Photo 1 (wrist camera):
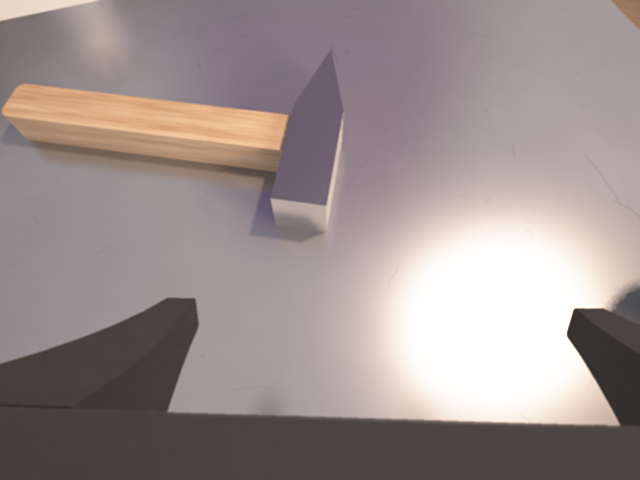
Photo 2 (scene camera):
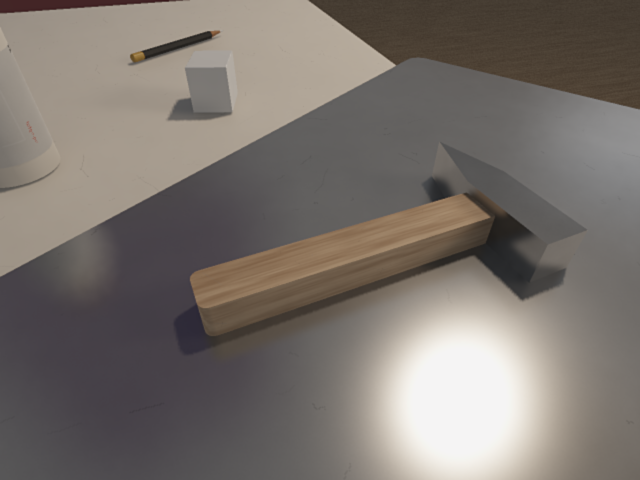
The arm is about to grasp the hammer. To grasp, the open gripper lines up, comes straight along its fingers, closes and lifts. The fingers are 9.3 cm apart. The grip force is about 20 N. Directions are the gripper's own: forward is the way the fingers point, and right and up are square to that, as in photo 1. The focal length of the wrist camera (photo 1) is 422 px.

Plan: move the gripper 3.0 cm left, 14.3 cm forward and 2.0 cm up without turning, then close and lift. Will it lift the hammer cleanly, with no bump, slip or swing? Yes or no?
Yes

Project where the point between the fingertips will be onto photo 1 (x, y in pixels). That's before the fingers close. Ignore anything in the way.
(301, 133)

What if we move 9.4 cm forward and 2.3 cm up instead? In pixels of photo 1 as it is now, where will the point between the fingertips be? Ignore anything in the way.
(362, 148)

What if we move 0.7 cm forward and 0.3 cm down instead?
(378, 309)

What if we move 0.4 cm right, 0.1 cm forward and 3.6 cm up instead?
(413, 174)

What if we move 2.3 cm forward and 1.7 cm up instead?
(377, 221)

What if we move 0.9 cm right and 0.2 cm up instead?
(417, 309)

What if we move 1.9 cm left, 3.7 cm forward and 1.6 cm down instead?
(311, 292)

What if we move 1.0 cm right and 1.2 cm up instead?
(426, 273)
